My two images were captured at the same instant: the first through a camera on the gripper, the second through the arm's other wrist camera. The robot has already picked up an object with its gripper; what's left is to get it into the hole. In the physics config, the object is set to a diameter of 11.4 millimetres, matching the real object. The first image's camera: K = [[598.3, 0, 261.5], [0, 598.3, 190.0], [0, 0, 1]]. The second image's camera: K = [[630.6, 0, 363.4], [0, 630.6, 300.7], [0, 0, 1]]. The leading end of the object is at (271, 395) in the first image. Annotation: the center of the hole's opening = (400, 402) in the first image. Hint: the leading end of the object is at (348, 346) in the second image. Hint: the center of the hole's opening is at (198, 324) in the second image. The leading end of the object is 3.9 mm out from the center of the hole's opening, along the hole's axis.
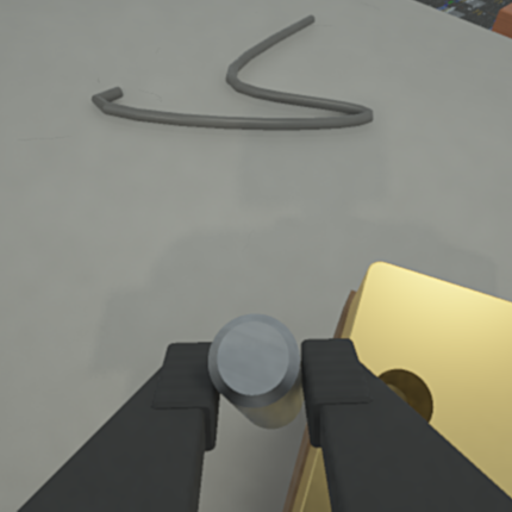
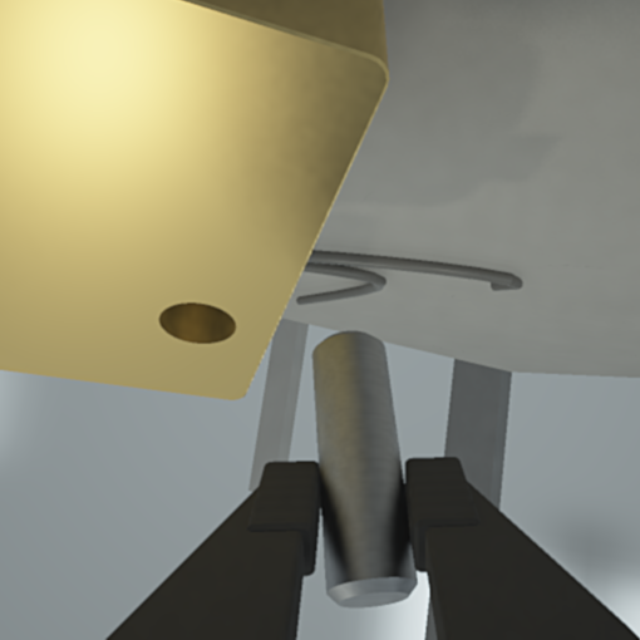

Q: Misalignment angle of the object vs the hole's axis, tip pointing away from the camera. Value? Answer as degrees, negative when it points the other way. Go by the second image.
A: 1
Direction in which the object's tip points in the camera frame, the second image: [-0.10, -0.81, 0.58]

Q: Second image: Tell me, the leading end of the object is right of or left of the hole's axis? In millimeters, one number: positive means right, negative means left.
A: 23.4

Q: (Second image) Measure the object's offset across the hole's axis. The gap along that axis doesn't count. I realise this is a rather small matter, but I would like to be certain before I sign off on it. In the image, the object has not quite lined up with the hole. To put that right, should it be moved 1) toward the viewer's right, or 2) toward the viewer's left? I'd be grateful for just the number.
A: 2
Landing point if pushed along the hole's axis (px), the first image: (271, 398)

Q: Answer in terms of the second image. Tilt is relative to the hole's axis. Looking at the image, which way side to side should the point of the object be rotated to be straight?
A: Right

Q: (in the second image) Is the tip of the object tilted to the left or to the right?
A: The tip is tilted to the left.
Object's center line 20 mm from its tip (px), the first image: (263, 377)
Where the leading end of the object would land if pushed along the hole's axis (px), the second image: (348, 325)
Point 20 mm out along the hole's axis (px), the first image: (427, 385)
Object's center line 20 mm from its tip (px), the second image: (360, 470)
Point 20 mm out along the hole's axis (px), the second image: (179, 445)
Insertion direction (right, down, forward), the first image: [0.00, 0.44, 0.90]

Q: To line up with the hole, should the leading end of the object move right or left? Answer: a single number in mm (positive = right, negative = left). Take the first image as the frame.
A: 23.5
